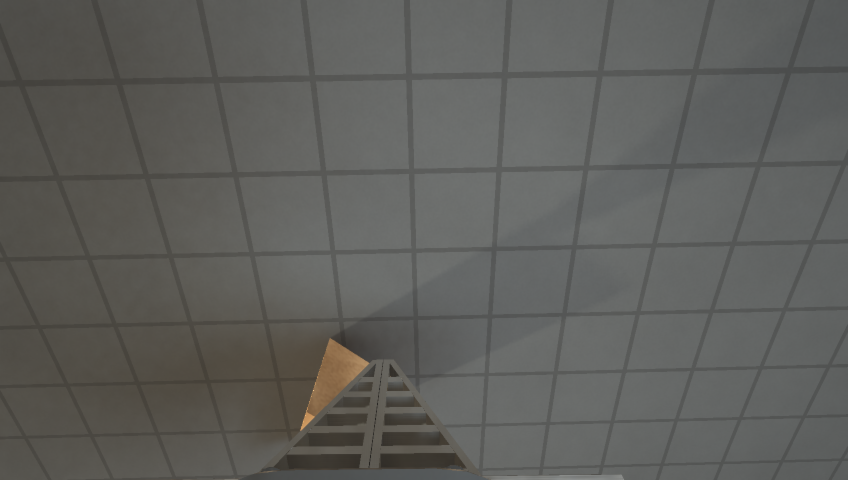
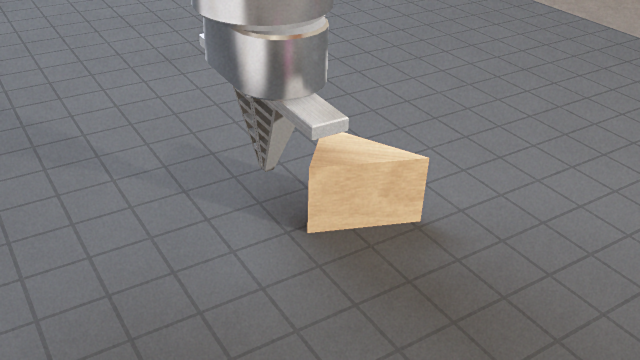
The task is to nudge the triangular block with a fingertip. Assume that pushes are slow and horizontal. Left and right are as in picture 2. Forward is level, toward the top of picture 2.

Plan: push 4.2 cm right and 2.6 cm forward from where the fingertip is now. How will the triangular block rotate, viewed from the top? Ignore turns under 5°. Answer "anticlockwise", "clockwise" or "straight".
clockwise
